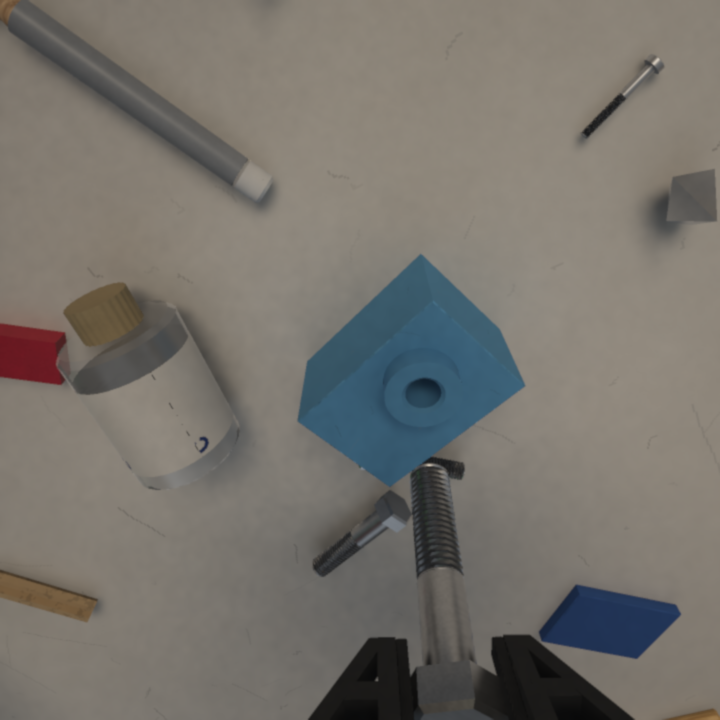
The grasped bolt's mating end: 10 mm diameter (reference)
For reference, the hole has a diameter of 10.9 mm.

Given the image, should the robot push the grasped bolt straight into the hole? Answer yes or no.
No. Tilt the grasped bolt's tail end 2° nearer to the camera, pivoting on its tip. Move the grasped bolt 1.9 mm to the right. Then push it straight in.
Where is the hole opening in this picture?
(423,395)
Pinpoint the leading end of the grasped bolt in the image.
(429,476)
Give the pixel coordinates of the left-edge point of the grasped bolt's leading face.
(410,478)
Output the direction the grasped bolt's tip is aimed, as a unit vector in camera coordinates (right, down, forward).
[0.02, -0.56, 0.83]
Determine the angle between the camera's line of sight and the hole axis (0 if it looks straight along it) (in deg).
36°
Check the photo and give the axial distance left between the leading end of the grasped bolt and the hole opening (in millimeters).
33.7 mm
